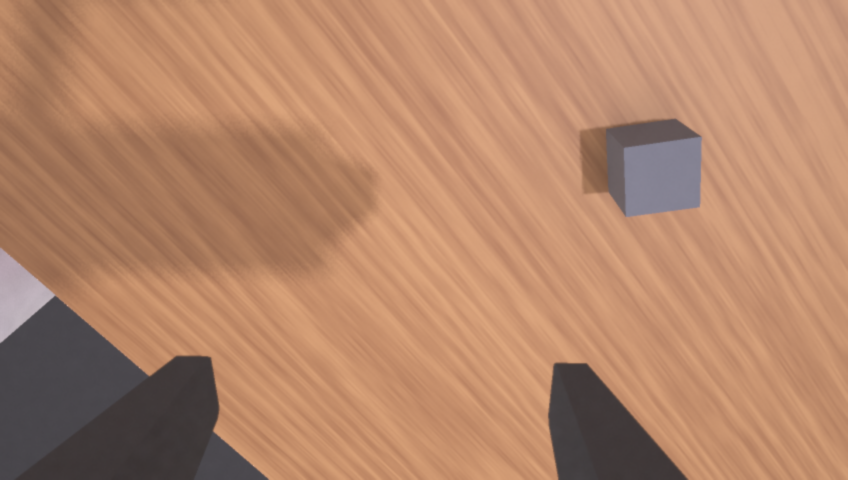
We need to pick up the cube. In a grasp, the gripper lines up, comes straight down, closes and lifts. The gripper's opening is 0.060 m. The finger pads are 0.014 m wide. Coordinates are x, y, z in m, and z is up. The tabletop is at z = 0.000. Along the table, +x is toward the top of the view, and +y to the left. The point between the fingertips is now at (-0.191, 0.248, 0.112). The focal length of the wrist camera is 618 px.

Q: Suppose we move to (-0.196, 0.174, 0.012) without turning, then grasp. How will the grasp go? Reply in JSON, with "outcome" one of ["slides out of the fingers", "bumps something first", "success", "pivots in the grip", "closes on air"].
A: {"outcome": "success"}
